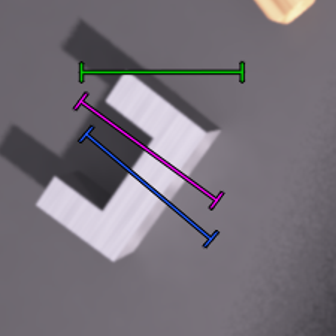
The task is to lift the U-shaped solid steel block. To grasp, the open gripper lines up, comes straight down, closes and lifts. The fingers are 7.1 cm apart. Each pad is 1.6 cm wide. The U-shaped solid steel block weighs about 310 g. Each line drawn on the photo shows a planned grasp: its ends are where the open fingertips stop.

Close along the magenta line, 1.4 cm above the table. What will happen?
It's held firmly, and lifts cleanly.
